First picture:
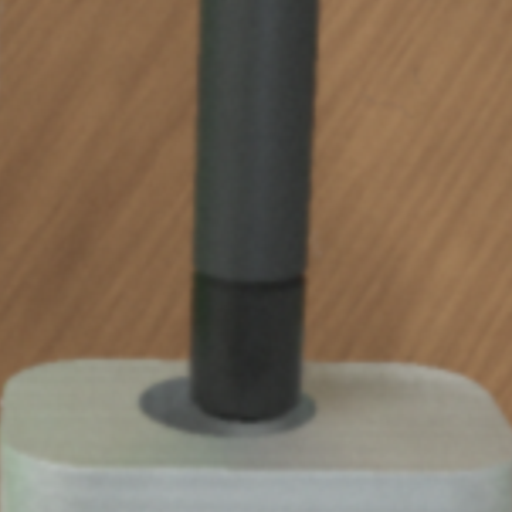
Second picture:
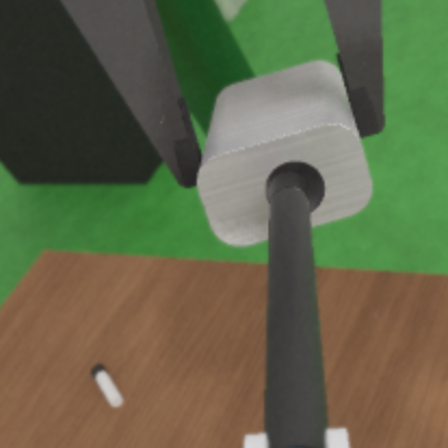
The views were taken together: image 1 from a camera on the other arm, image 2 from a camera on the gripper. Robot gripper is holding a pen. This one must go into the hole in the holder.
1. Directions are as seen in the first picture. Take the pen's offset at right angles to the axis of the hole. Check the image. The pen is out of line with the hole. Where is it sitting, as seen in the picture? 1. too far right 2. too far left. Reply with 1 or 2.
1

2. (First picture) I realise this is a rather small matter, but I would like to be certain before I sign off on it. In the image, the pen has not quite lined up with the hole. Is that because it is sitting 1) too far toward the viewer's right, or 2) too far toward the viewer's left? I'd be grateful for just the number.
1

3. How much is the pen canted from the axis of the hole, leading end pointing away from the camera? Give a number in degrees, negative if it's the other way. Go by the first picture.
0.0

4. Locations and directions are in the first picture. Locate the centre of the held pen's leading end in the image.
(243, 406)

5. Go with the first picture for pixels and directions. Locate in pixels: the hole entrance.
(226, 404)

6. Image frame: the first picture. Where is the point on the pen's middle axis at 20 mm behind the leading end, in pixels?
(252, 183)

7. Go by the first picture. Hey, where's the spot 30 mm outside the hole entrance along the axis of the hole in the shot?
(238, 65)

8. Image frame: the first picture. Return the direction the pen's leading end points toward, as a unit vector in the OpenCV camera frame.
[-0.01, 0.96, 0.26]

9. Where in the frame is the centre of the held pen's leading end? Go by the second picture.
(288, 187)

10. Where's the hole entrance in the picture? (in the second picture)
(295, 189)

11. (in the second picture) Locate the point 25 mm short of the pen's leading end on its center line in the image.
(290, 226)

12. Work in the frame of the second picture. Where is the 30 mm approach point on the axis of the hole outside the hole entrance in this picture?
(297, 236)

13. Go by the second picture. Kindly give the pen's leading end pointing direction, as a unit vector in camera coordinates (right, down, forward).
[-0.09, -0.28, 0.95]

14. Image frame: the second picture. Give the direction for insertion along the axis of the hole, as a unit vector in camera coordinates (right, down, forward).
[-0.09, -0.28, 0.95]

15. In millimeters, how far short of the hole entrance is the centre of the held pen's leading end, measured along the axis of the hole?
0.2 mm

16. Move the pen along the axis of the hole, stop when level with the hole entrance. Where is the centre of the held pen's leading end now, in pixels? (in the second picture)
(288, 187)

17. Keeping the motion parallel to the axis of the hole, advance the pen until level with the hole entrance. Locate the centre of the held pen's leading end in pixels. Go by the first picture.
(243, 408)

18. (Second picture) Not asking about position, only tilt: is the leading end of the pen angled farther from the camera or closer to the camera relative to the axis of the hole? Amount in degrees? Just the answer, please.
0.0°

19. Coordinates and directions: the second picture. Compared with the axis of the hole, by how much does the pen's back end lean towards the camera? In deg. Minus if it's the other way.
0.0

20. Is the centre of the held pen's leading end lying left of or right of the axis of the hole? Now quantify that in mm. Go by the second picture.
1.6 mm left

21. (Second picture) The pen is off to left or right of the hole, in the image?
Left
